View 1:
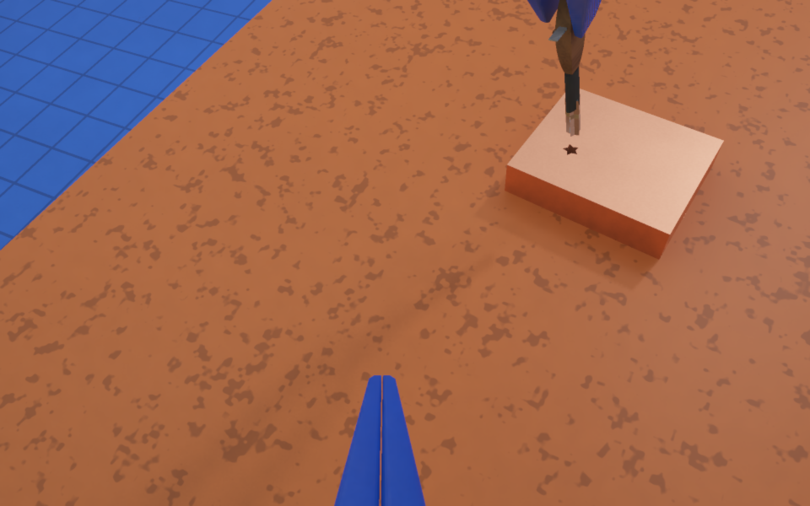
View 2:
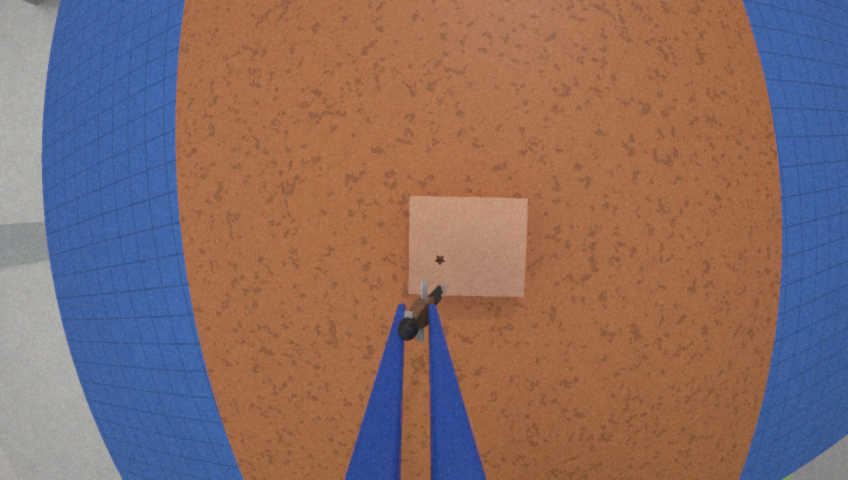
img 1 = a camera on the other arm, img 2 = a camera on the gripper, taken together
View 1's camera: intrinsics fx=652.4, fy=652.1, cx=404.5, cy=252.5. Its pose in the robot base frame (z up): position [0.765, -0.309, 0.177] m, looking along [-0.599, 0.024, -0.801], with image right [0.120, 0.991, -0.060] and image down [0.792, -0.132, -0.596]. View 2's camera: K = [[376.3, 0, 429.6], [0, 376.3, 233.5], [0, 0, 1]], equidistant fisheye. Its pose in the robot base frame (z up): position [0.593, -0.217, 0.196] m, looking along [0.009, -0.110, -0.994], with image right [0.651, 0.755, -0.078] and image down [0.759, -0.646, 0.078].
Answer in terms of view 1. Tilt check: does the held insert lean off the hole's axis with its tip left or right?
Right
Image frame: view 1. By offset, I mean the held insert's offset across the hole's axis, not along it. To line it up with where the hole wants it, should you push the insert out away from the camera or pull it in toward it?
Push out
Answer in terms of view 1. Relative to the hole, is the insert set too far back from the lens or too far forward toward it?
Too far forward toward the lens, 10 mm.
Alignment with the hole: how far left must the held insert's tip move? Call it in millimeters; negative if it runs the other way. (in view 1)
0
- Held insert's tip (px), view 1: (573, 132)
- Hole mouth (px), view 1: (571, 149)
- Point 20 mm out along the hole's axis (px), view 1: (579, 105)
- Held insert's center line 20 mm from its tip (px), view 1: (572, 80)
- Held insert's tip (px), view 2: (444, 286)
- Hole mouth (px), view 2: (439, 259)
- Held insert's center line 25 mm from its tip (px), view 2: (430, 302)
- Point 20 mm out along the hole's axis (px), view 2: (437, 266)
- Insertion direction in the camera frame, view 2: [0.08, -0.08, 0.99]
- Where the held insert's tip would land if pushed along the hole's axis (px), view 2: (445, 279)
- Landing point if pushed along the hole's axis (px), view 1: (566, 170)
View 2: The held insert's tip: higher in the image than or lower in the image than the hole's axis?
Lower
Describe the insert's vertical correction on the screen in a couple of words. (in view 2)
Move it up
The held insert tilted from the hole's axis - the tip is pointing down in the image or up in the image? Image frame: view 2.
Up
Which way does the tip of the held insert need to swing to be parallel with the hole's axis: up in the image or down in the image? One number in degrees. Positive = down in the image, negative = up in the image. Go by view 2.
2
